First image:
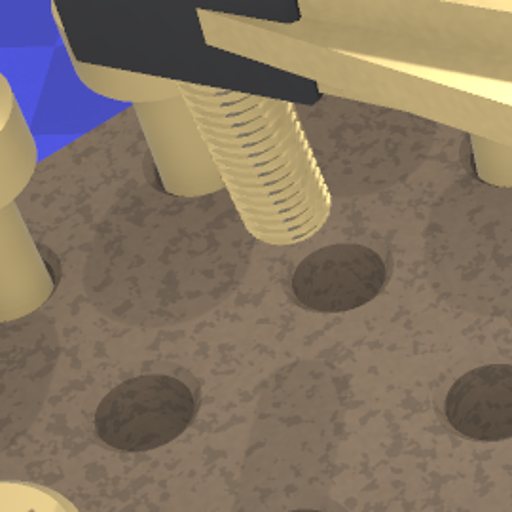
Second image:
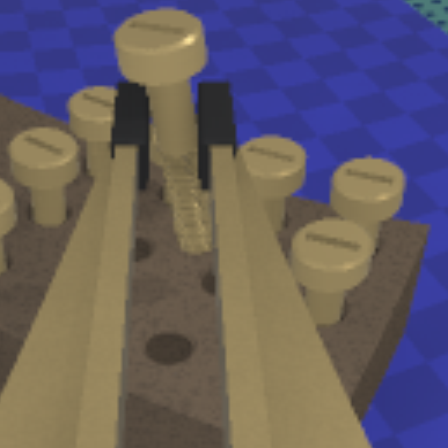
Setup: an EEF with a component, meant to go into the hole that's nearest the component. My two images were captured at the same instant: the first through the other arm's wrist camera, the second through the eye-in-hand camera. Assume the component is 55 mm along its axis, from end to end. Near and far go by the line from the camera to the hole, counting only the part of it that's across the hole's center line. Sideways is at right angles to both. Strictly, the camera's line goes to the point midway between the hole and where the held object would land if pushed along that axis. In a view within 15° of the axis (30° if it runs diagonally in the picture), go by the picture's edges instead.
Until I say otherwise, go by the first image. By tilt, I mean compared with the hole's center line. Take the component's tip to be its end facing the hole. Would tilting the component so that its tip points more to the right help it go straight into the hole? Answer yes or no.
no
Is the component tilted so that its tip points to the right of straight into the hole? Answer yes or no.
yes
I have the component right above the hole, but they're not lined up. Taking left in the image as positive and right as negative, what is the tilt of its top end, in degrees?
4°
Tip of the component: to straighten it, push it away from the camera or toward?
Toward
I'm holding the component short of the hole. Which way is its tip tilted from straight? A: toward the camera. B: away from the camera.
B
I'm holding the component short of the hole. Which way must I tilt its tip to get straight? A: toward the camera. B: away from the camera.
A
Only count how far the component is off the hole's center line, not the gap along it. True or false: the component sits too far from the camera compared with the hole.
False
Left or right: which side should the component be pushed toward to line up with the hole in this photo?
right
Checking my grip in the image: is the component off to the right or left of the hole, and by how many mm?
Left, 3 mm
